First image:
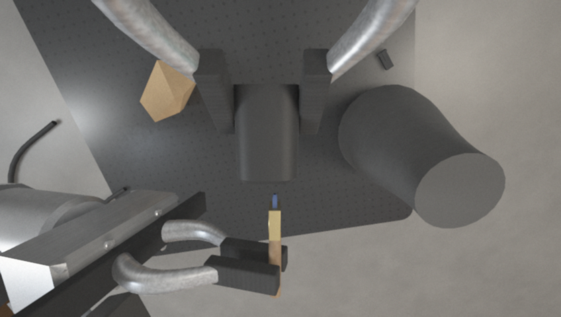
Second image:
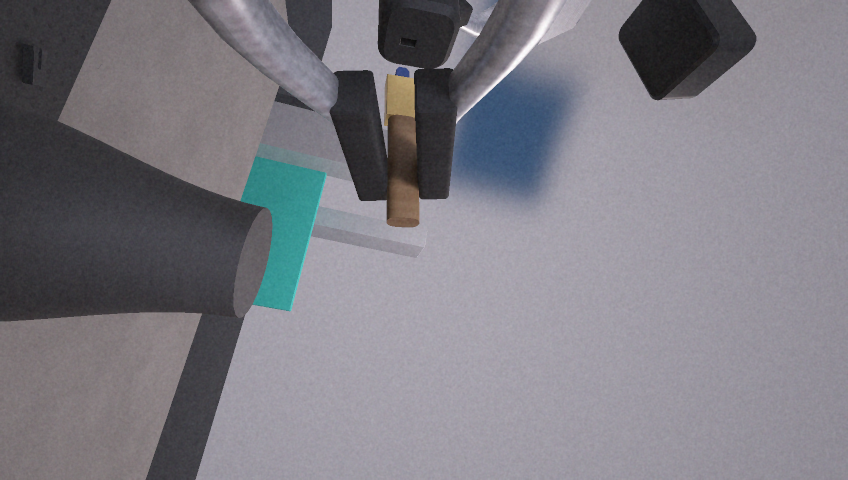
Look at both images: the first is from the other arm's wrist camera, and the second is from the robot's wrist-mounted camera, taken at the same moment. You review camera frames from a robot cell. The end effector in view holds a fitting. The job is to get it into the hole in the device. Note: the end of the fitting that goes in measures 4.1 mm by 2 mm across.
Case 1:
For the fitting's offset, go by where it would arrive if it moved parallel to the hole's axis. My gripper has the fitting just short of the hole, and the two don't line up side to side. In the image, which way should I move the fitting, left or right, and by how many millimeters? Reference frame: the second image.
Right, 1.8 mm
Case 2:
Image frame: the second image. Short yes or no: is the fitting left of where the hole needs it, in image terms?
Yes
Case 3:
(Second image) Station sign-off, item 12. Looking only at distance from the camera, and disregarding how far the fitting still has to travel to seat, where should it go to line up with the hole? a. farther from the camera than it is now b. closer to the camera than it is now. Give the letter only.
b
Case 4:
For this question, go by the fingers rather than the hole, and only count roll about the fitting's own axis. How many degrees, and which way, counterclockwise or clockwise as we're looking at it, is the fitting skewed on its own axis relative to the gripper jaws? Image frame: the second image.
14 degrees clockwise
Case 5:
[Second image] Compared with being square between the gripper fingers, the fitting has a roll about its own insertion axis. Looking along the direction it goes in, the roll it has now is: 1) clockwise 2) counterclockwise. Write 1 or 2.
1
